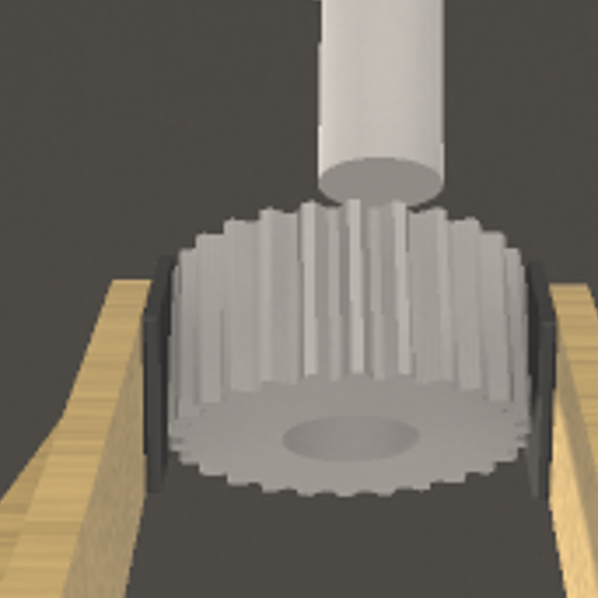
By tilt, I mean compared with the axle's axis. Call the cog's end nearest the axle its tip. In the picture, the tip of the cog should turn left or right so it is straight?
right
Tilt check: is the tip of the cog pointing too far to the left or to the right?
left
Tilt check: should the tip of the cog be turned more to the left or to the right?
right
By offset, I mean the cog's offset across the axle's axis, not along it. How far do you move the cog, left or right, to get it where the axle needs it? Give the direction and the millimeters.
3 mm right
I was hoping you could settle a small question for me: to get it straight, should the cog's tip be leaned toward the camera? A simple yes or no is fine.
Yes
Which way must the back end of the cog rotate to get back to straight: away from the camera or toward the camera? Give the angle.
Away from the camera, 2°
